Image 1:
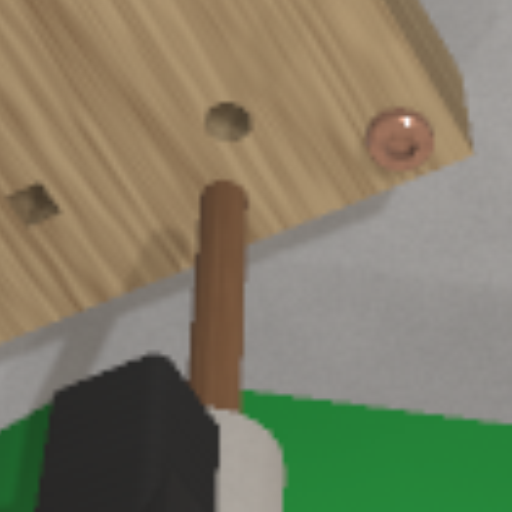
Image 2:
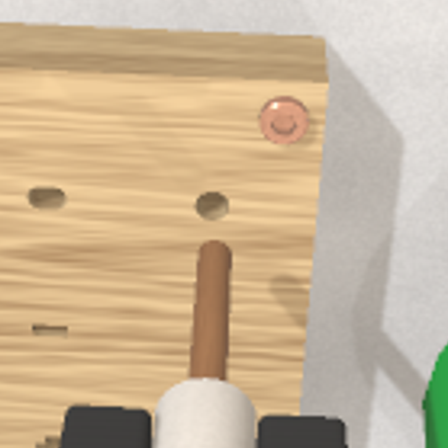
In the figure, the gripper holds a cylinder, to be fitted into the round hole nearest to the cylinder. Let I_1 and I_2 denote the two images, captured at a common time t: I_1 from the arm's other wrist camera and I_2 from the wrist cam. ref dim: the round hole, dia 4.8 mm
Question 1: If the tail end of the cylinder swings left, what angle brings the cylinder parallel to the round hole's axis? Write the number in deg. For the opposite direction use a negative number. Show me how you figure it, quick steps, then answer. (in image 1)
Tip at (223, 199)
20 mm back along its center line: (216, 343)
If it were straight, that would be at (216, 343)
The difference has a component of 0.1 px right
At about 11.84 px/mm, that's 0.1 / 11.84 = 0.0 mm
Its tail end leans asin(0.0 / 20) = 0° that way
Answer: 0
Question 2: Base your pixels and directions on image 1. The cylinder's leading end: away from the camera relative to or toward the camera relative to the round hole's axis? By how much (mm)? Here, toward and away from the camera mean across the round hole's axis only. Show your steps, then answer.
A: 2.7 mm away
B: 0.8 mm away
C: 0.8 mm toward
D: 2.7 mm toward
Image 1: tip at (223, 199), round hole at (227, 122)
Image 2: tip at (214, 254), round hole at (212, 206)
Let g be the gap along the axis, d the offset away from image 1's camera, and s the offset to the right in image 1
s ≈ 0.0 mm
In image 1 it looks 7.3 mm out along the axis: 0.57 g + 0.82 d = 7.3
In image 2 it looks 0.7 mm across the axis (right is positive): 0.86 d + 0.51 s = 0.7
Solving: g = 11.6 mm, d = 0.8 mm
Answer: B
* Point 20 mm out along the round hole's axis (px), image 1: (221, 249)
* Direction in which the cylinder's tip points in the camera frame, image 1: [0.10, -0.48, 0.87]
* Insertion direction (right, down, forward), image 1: [0.10, -0.49, 0.87]
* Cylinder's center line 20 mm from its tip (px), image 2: (209, 345)
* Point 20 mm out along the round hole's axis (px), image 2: (207, 287)
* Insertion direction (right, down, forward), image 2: [0.05, -0.51, 0.86]
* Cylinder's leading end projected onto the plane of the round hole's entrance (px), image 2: (217, 208)
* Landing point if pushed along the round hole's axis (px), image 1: (227, 129)
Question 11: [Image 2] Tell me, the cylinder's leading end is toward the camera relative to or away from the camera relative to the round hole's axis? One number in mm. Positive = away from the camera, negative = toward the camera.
0.4
